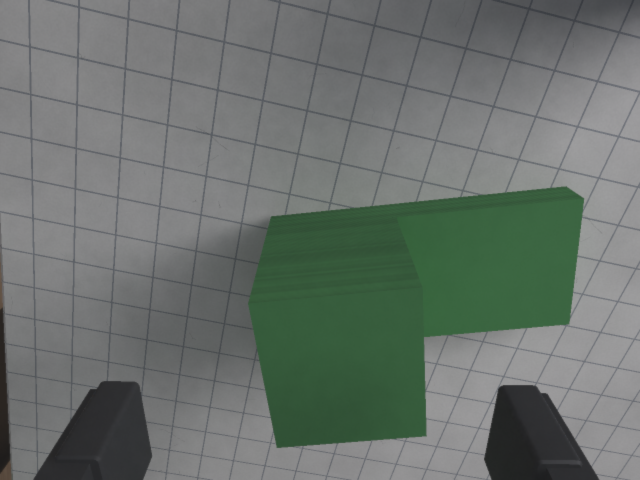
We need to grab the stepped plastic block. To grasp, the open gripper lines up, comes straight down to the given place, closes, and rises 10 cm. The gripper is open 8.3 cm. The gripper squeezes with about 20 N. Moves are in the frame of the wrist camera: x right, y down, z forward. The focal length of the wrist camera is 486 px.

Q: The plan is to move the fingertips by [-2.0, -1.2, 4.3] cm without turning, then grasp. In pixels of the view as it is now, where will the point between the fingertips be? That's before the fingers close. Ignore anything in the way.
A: [259, 337]

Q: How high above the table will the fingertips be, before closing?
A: 4.6 cm

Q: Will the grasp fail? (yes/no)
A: yes
